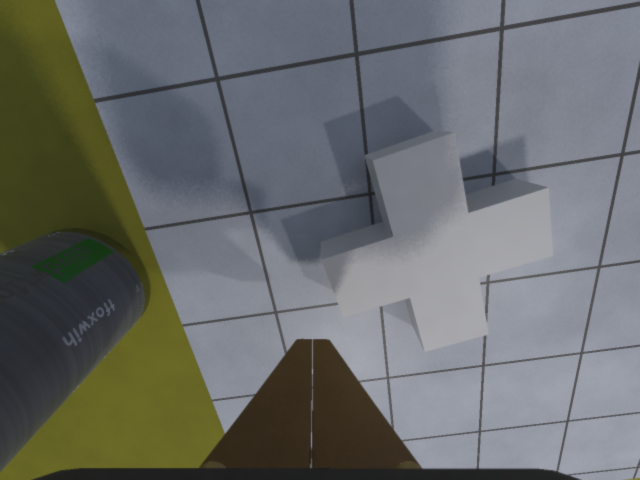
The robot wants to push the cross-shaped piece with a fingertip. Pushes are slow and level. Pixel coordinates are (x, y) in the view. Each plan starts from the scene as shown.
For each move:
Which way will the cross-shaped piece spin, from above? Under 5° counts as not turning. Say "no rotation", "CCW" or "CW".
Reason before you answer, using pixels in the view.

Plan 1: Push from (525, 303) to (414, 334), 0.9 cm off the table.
Center of mass: (428, 248)
Looking along the push, its line passes 4.0 cm left of the center of mass.
Pushing on the left turns it clockwise.
Answer: CW

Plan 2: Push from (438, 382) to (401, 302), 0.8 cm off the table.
Center of mass: (428, 248)
Looking along the push, its line passes 1.9 cm left of the center of mass.
Pushing on the left turns it clockwise.
Answer: CW

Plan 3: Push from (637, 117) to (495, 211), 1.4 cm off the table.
Center of mass: (428, 248)
The line of the push goes through the center of mass.
That leaves almost no lever to turn it.
Answer: no rotation

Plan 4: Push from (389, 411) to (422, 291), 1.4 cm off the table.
Center of mass: (428, 248)
The line of the push goes through the center of mass.
The fingertip meets that side 64° from head-on, so it slides along it, and the force ends up right of the center of mass.
That turns it counterclockwise.
Answer: CCW

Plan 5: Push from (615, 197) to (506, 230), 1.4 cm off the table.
Center of mass: (428, 248)
The line of the push goes through the center of mass.
That leaves almost no lever to turn it.
Answer: no rotation

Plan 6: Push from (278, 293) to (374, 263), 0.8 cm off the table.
Center of mass: (428, 248)
The line of the push goes through the center of mass.
That leaves almost no lever to turn it.
Answer: no rotation
